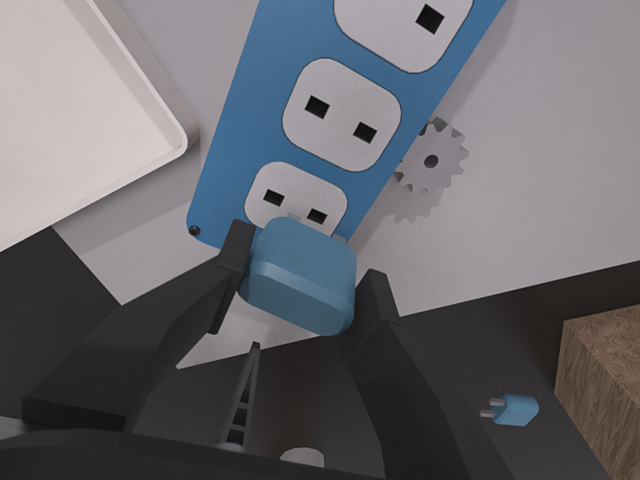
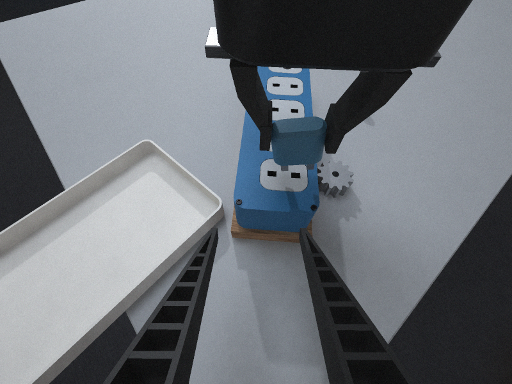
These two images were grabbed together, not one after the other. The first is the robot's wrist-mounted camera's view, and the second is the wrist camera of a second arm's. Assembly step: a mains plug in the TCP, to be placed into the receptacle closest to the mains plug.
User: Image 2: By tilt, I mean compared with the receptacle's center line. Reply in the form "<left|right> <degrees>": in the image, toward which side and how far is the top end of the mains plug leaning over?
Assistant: left 9
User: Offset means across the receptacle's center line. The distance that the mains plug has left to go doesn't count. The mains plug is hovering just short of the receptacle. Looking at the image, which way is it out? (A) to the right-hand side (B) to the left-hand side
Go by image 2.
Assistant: A
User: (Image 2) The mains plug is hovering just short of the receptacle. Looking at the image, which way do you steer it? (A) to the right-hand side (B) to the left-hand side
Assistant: B
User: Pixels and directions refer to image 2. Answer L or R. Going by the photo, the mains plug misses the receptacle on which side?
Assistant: R
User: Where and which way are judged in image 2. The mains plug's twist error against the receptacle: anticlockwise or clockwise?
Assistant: The twist error is anticlockwise.
